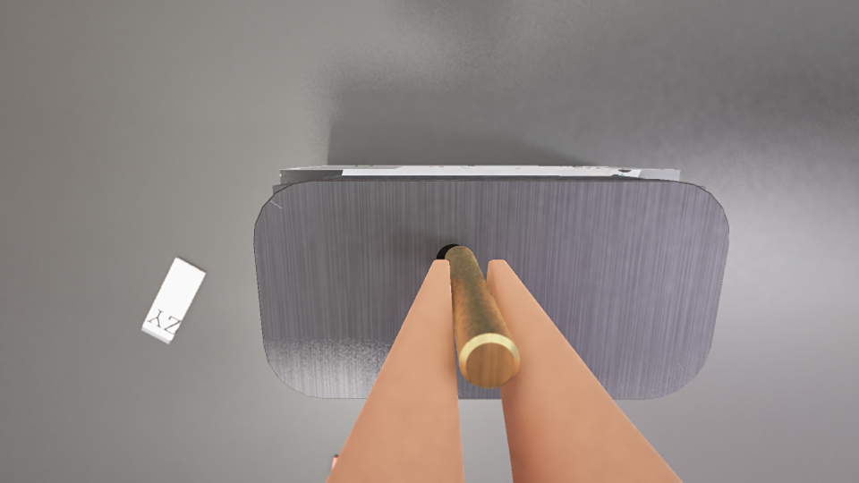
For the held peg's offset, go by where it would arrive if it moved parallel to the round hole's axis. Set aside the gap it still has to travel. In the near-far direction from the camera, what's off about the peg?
It's too near the camera.

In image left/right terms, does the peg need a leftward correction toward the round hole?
Yes
